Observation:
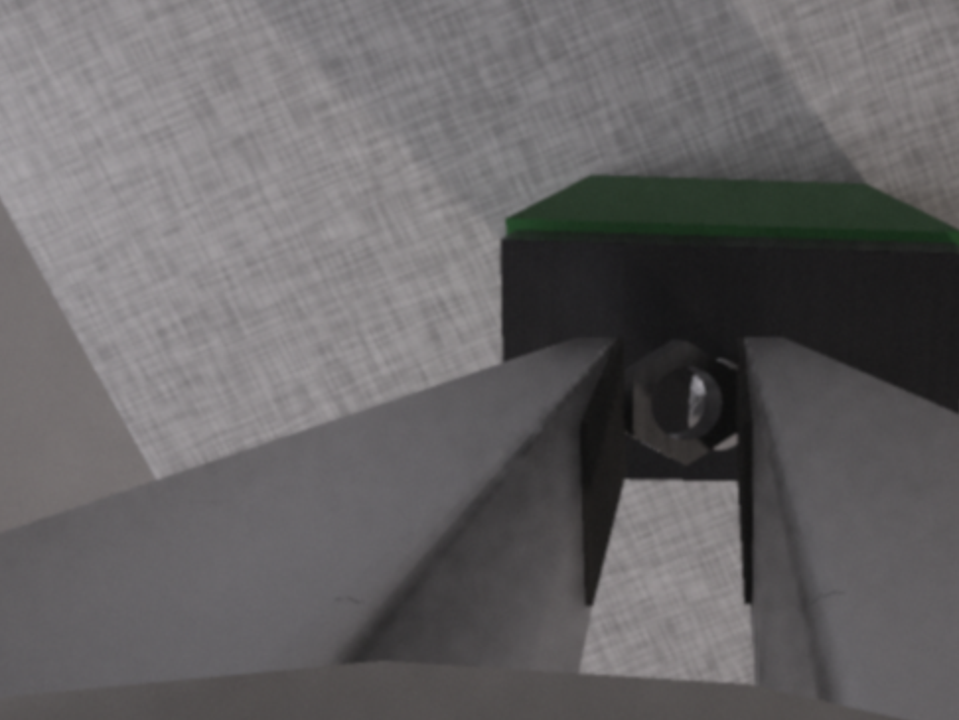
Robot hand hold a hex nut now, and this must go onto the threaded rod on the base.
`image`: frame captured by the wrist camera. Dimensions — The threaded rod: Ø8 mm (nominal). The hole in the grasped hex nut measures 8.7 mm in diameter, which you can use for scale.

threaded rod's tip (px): (718, 421)
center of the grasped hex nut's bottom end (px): (672, 399)
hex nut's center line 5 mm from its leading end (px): (682, 402)
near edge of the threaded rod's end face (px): (721, 392)
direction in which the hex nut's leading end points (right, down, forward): [-0.34, -0.03, 0.94]
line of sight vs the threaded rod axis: 16°
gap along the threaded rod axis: 2.6 mm
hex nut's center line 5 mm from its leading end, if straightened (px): (670, 410)
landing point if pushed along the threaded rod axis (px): (672, 394)

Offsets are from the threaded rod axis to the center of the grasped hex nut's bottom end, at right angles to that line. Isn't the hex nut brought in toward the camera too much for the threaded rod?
Yes

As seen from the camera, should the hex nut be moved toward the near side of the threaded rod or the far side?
far

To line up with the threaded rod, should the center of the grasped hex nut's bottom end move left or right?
right

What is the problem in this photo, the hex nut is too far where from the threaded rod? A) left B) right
A

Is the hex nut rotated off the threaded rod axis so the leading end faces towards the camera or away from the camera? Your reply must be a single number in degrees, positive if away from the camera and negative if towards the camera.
+12

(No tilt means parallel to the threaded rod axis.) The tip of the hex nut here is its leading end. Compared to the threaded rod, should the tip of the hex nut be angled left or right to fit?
Right.

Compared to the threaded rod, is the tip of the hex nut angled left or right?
Left.
